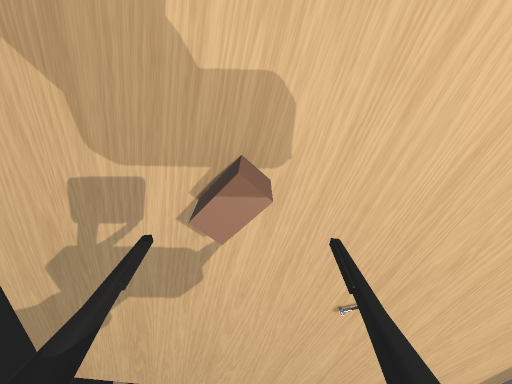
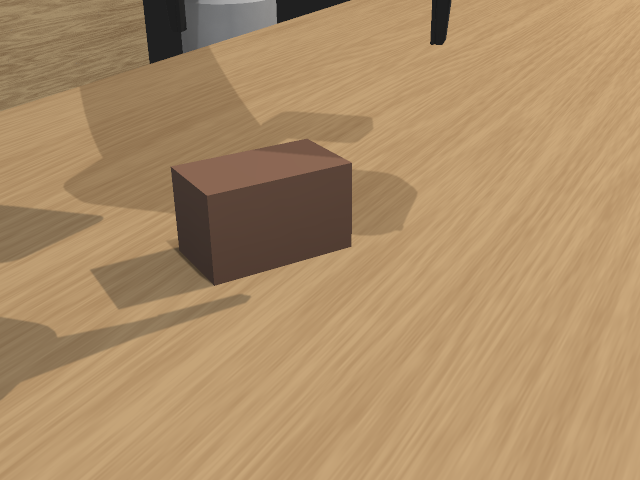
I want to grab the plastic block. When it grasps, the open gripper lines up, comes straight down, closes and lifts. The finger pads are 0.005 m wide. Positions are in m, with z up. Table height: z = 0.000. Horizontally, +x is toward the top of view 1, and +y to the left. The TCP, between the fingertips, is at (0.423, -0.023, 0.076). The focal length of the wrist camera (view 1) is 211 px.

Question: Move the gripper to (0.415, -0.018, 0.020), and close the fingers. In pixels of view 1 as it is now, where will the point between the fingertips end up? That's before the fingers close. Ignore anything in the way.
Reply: (239, 196)

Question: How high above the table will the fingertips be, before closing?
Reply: 0.020 m

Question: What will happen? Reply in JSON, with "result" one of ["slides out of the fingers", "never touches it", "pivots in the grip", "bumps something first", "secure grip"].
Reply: {"result": "secure grip"}
